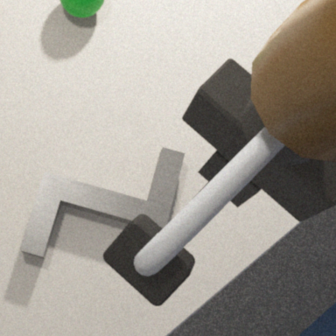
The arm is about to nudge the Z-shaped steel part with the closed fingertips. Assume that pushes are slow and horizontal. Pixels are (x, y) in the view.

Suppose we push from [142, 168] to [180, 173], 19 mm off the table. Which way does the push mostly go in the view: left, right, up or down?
right

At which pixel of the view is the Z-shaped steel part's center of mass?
[103, 203]

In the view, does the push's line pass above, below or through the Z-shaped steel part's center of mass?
Above it

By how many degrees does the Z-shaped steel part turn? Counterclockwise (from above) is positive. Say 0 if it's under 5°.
-13
